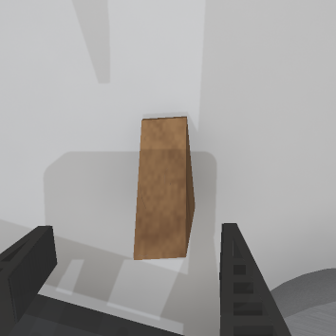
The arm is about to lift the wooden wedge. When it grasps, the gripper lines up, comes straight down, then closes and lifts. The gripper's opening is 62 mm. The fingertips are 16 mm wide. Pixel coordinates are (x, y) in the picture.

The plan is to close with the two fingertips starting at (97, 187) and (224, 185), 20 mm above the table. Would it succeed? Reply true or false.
true
